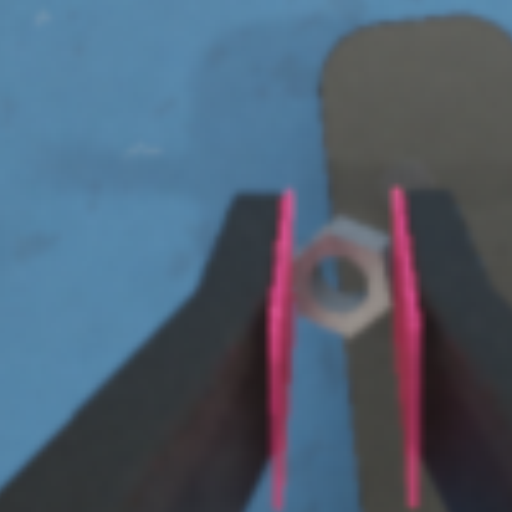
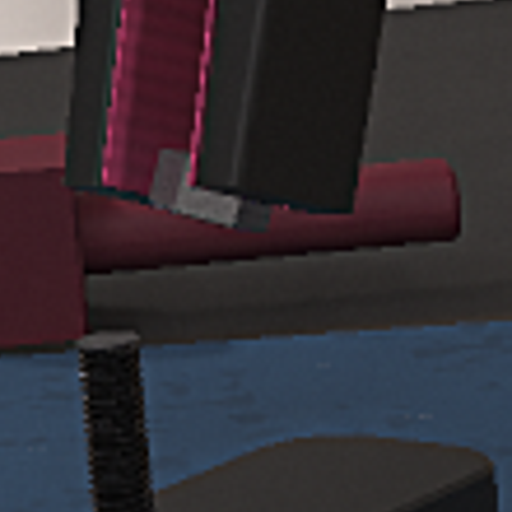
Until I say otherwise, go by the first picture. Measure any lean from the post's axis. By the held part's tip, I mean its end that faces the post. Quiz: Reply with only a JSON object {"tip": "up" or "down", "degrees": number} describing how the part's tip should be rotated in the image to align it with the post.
{"tip": "down", "degrees": 19}
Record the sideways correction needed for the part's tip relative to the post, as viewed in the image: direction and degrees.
Left, 9°
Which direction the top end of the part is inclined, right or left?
It is inclined to the left.
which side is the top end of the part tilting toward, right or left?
left
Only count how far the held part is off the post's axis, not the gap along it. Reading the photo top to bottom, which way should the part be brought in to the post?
Toward the top
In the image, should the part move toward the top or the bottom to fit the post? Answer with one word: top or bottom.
top
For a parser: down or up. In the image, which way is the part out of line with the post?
down
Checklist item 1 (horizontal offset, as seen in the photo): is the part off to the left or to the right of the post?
Left
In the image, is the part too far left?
Yes
